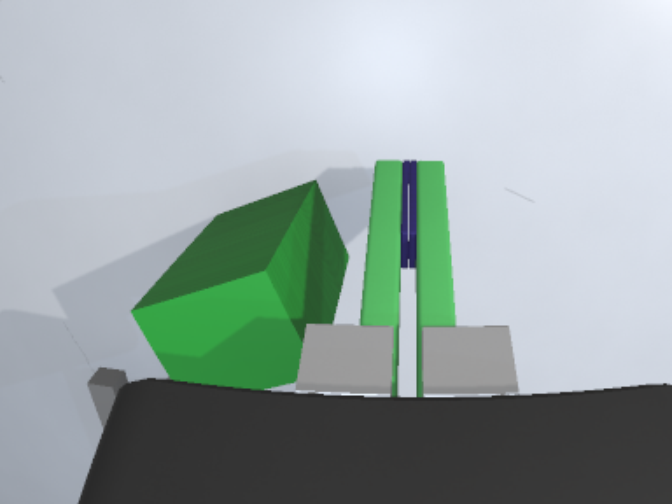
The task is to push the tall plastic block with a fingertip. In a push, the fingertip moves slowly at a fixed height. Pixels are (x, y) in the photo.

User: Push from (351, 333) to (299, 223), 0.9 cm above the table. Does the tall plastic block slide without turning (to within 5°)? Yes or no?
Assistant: No

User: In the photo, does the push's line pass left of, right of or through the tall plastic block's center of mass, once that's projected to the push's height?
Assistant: Right of it

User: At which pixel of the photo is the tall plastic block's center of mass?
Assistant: (257, 280)

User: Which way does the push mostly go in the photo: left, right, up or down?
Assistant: up
